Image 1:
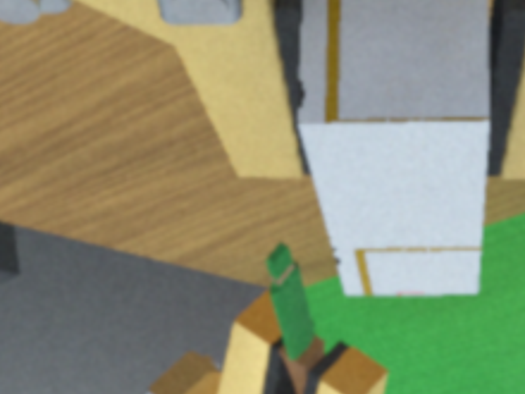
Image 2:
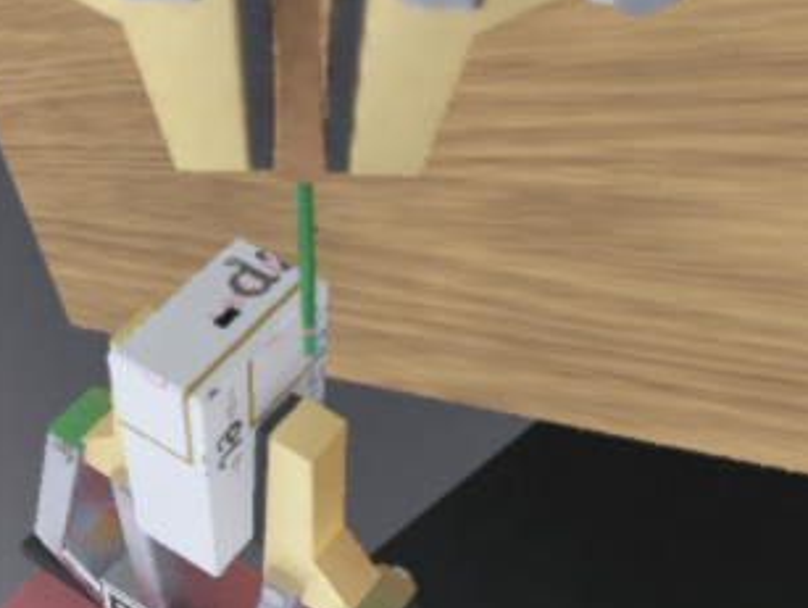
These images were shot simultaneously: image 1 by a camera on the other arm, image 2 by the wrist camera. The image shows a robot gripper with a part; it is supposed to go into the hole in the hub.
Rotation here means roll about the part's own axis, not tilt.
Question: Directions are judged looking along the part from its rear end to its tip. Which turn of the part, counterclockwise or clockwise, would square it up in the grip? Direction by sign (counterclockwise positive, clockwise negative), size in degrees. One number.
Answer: -0.1
